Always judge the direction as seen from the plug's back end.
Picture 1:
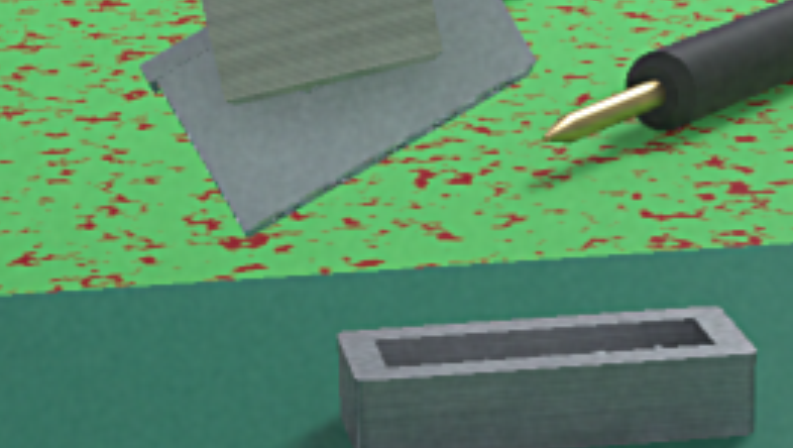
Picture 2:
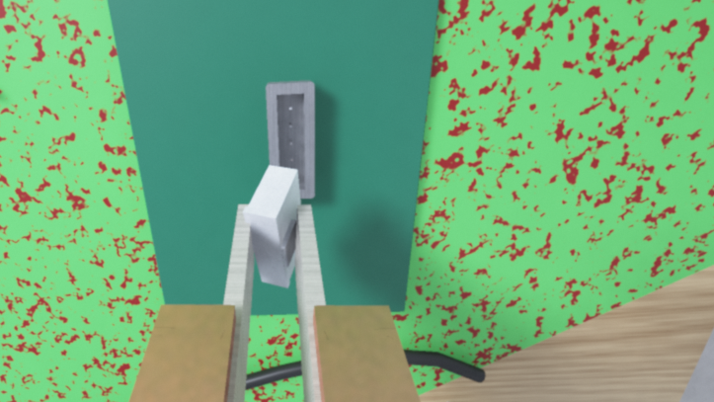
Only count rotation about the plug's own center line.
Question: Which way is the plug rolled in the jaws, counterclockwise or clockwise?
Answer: Counterclockwise

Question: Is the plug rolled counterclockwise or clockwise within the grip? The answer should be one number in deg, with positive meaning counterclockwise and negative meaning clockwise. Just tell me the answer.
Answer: 7
